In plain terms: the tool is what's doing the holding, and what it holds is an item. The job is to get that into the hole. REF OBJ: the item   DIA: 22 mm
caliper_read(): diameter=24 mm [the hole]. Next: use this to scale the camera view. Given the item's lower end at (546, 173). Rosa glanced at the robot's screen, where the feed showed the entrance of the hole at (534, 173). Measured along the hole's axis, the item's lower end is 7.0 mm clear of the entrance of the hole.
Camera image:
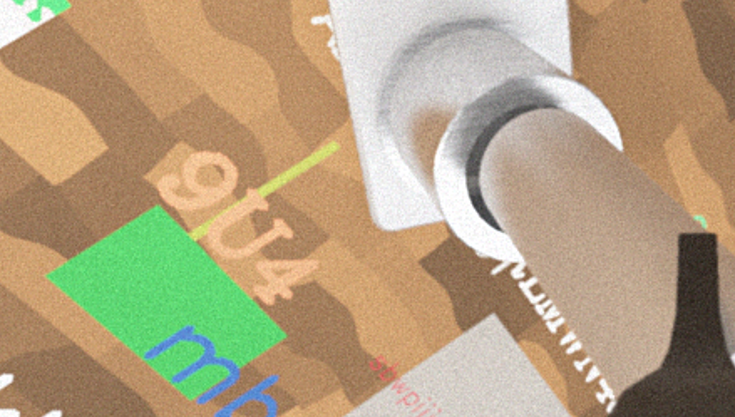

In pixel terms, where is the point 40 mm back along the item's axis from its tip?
(642, 285)

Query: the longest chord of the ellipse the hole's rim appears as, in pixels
140 px

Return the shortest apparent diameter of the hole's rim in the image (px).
126 px

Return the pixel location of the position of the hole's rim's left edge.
(465, 186)

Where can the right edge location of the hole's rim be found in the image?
(599, 160)

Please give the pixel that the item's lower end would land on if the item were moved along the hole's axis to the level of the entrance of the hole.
(531, 159)

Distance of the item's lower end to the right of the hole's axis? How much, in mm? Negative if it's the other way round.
0

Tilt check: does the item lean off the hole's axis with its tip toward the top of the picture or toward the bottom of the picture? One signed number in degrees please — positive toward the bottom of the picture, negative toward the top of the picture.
-1

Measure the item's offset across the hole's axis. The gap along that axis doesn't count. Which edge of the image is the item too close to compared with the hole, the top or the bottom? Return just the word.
top

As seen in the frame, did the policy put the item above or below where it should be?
Above

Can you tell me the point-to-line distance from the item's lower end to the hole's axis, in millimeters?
3 mm
